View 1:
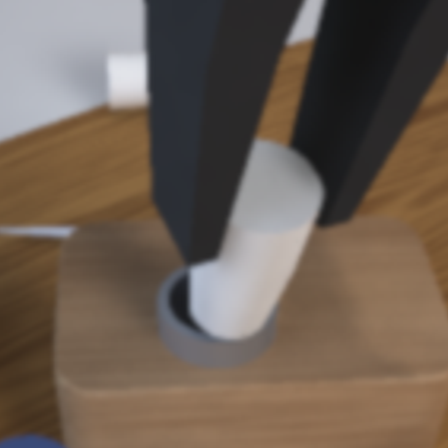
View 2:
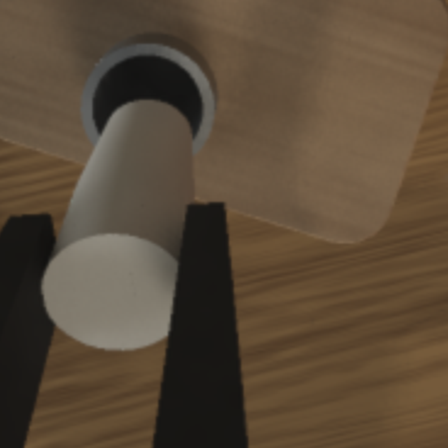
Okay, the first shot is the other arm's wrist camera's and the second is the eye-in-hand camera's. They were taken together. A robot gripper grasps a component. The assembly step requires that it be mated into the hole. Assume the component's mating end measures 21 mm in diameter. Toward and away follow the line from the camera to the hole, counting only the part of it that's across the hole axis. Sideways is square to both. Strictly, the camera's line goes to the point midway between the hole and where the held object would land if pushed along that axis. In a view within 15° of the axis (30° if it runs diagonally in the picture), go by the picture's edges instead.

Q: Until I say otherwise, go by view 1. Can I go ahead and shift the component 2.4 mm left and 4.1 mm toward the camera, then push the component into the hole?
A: Not yet. That move goes the wrong way. Swing the component's back end 7 degrees left and 12 degrees away from the camera, pivoting on its tip. Shift the component 2.4 mm left and 4.1 mm away from the camera. Then push it straight in.
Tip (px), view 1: x=229, y=305
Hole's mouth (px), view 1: x=218, y=299
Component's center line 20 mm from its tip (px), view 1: x=244, y=247
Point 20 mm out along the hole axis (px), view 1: x=221, y=226
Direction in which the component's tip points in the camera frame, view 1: [-0.19, 0.53, 0.83]
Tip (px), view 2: x=148, y=136
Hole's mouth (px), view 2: x=147, y=109
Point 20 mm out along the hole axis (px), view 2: x=129, y=150
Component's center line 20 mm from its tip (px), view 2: x=133, y=208
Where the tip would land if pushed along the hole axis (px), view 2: x=150, y=132
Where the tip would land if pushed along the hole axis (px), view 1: x=228, y=313
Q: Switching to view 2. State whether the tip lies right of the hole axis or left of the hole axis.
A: Right
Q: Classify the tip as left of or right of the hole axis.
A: Right
